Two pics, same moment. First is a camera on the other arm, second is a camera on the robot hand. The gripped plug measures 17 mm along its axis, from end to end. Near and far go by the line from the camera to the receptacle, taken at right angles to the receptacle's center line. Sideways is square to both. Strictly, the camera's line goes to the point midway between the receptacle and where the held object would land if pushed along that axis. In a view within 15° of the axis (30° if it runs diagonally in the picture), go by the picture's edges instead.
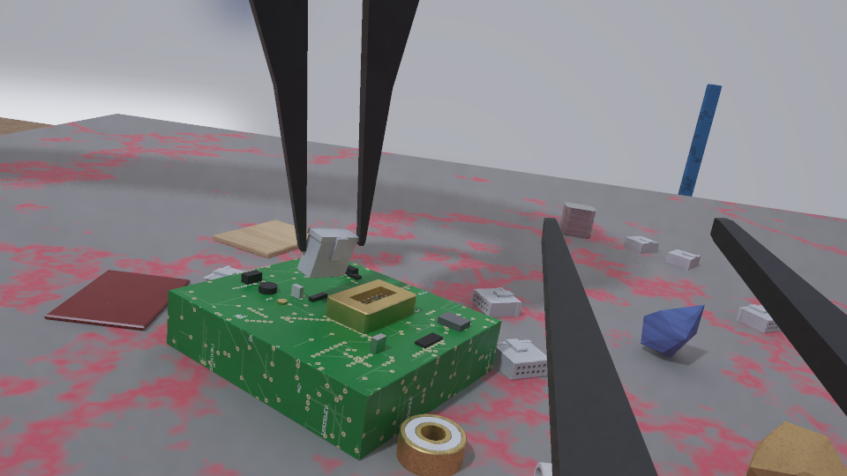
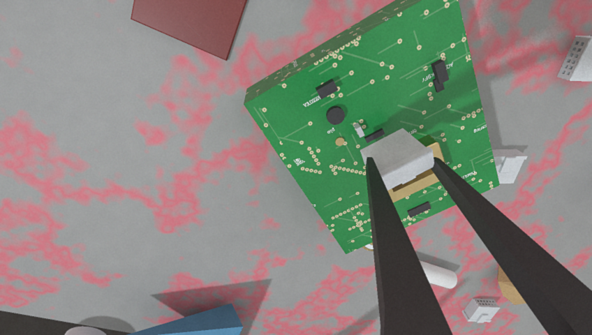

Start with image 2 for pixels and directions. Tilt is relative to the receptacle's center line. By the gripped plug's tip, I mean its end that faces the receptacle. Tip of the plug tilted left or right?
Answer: Left
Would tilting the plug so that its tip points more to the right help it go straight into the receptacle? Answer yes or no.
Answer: yes
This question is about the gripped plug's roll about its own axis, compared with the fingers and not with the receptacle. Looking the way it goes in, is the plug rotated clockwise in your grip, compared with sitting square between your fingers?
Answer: No
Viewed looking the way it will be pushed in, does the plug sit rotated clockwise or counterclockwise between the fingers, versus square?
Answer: counterclockwise
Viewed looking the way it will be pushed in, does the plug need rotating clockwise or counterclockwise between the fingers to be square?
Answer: clockwise
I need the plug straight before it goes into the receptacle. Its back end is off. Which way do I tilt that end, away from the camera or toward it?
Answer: Toward the camera.
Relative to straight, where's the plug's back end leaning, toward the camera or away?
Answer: It's leaning away from the camera.
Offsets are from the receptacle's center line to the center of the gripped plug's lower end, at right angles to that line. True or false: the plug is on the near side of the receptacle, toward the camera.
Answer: True
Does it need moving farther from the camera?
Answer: Yes.
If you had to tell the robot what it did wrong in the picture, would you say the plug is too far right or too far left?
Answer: I'd say it's too far left.
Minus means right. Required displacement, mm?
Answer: -1.6 mm
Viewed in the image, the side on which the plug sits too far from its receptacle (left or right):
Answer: Left
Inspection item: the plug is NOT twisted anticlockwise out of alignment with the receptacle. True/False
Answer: True
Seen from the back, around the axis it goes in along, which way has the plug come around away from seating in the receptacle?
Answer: Clockwise
